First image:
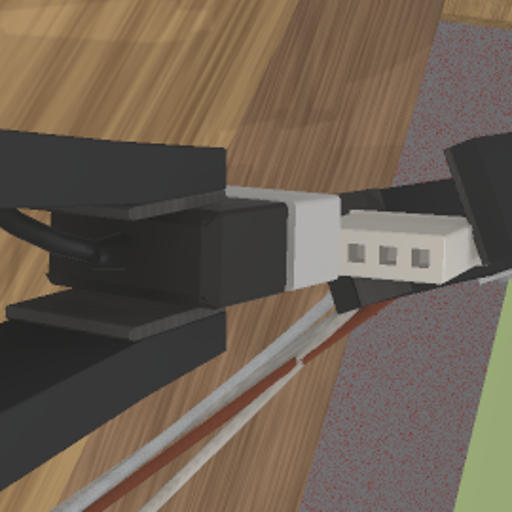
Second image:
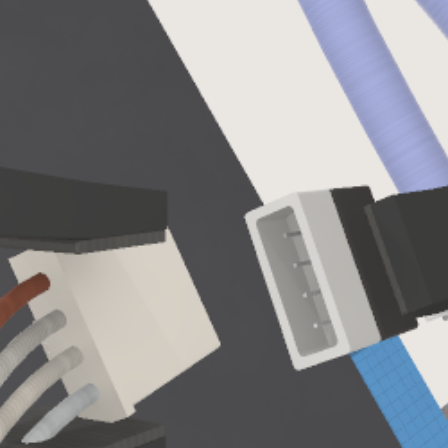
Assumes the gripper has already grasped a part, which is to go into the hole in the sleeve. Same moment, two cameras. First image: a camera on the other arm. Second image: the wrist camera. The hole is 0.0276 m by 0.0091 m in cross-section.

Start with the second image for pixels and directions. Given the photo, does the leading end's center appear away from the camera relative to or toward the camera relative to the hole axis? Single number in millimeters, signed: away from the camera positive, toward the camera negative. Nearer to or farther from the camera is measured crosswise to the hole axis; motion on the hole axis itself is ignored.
7
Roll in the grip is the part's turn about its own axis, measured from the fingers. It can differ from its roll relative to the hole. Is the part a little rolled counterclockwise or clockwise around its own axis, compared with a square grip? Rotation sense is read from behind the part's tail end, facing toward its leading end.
counterclockwise
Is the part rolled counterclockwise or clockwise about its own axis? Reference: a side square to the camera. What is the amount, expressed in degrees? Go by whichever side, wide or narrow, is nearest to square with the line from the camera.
clockwise, 4°
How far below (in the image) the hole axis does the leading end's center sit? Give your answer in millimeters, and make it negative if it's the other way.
-5
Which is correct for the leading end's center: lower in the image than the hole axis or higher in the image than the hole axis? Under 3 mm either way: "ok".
higher
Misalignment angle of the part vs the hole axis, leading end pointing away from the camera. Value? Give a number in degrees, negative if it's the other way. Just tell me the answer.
1
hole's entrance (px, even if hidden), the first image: [256, 228]
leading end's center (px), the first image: [372, 254]
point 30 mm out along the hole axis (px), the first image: [354, 212]
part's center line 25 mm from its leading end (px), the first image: [414, 238]
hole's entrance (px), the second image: [296, 281]
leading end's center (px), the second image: [171, 280]
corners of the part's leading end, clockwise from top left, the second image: [121, 217], [157, 200], [222, 345], [185, 359]
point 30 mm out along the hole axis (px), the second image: [201, 302]
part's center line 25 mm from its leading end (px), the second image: [79, 330]
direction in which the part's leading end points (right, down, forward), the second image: [0.45, -0.17, 0.88]
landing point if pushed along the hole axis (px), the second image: [259, 263]
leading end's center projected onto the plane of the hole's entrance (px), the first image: [284, 274]
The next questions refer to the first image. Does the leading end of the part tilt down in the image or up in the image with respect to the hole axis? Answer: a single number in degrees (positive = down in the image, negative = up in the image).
3
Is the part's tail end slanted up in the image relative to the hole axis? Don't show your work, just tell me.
yes
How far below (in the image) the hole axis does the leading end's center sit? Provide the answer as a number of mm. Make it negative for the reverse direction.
8
